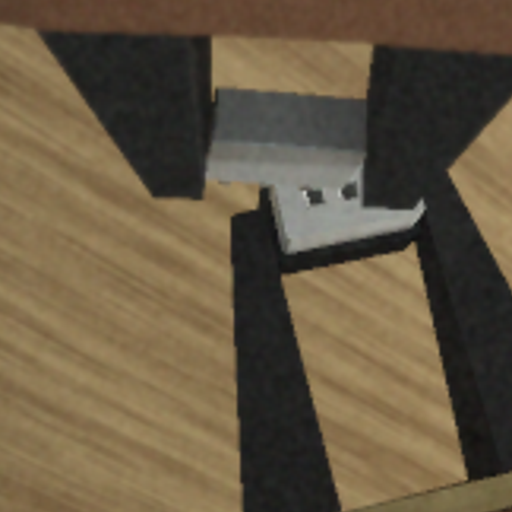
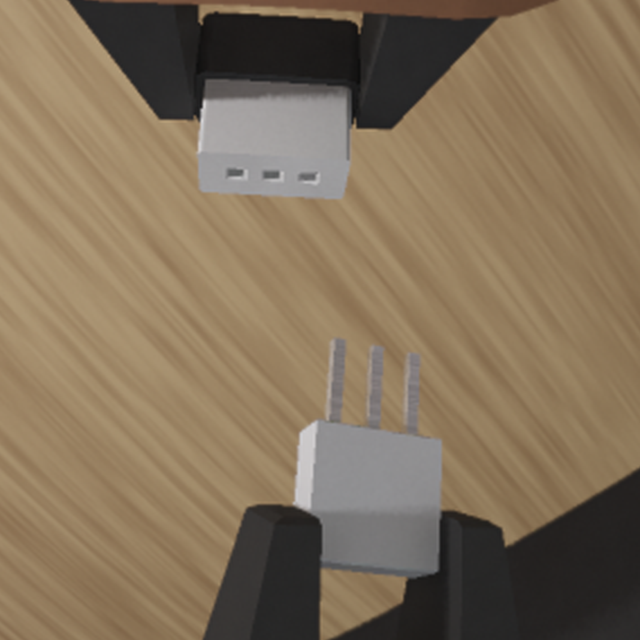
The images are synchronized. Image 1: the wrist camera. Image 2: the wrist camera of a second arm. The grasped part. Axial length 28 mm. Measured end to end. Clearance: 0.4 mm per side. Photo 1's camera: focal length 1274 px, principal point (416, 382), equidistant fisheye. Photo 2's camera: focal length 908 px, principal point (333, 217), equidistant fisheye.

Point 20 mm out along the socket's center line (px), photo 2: (267, 308)
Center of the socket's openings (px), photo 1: (349, 190)
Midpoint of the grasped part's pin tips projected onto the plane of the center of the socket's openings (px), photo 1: (259, 223)
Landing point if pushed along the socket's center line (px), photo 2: (372, 173)
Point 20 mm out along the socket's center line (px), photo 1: (364, 155)
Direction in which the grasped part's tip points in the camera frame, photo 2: [0.07, -0.87, 0.50]
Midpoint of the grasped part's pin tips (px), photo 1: (265, 182)
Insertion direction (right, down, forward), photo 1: [-0.15, 0.08, 0.99]
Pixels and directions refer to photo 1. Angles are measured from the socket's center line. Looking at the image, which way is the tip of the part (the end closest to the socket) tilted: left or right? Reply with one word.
left
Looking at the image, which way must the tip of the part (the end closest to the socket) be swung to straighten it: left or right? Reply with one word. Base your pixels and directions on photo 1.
right
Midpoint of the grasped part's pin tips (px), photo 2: (375, 347)
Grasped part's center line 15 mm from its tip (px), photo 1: (278, 151)
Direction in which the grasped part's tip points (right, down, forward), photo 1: [-0.21, 0.08, 0.97]
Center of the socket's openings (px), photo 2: (272, 176)
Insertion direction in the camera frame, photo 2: [0.00, -0.88, 0.48]
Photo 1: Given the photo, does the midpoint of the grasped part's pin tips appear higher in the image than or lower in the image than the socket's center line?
Lower
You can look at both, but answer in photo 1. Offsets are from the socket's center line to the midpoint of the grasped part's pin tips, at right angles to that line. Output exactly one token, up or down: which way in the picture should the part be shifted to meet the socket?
up
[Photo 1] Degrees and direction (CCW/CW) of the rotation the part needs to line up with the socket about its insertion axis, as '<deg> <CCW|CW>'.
15 CCW
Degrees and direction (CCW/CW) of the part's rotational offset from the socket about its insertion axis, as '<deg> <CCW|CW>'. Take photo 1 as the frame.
15 CW
